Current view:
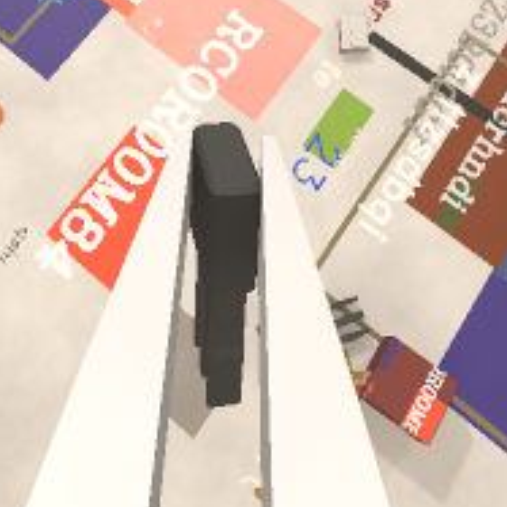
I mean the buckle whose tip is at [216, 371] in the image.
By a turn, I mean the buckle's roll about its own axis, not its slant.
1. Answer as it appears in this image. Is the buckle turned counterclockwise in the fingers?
Yes
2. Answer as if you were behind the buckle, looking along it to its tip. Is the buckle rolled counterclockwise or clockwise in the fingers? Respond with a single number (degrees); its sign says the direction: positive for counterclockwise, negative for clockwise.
13
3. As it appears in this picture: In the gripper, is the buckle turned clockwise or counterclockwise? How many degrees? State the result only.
13 degrees counterclockwise
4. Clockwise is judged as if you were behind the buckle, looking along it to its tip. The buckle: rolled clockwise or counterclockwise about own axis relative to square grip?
Counterclockwise
